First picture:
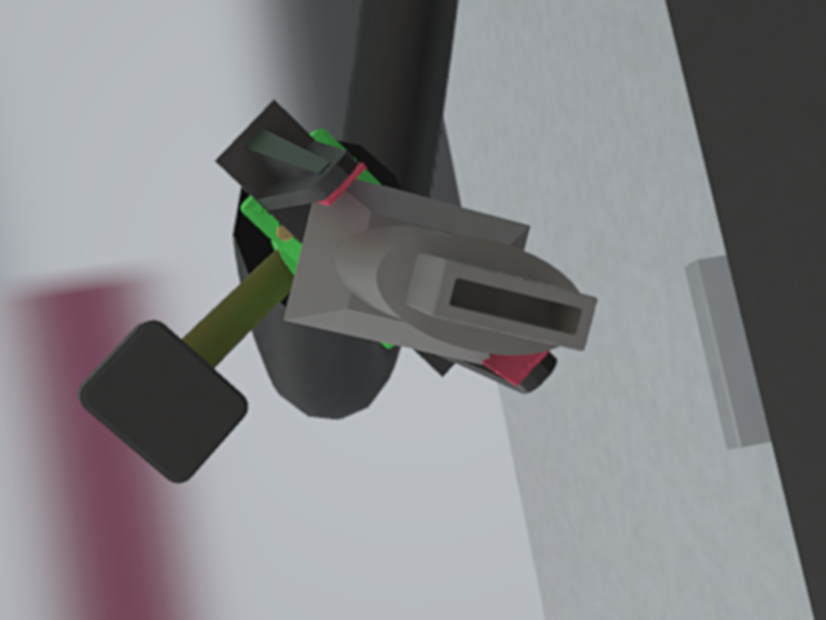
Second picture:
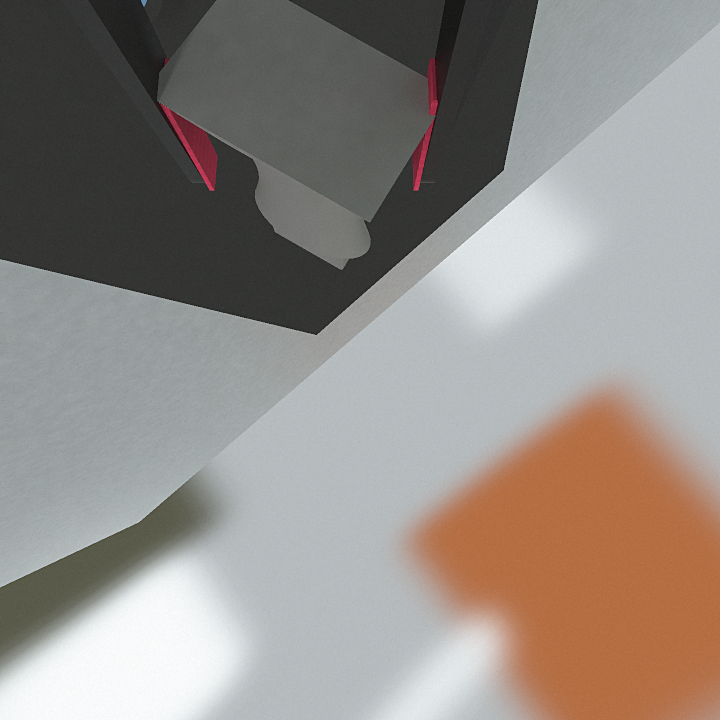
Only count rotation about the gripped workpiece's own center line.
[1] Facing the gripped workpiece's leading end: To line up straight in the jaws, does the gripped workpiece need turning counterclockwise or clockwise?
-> Clockwise

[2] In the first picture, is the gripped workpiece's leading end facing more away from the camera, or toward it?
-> Toward

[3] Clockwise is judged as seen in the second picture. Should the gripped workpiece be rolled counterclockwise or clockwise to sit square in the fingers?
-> Counterclockwise

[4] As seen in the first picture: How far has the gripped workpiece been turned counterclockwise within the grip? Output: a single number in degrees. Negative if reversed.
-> 30

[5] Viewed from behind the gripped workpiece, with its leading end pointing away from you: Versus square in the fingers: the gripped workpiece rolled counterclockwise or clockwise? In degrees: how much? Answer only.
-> Clockwise, 30 degrees
